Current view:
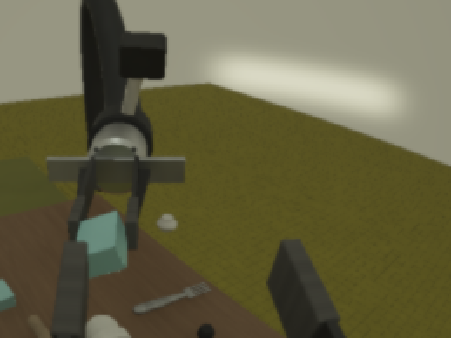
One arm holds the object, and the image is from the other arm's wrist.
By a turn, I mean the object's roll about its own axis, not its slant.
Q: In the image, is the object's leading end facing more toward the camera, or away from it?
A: toward

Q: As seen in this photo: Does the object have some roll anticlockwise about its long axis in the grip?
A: yes
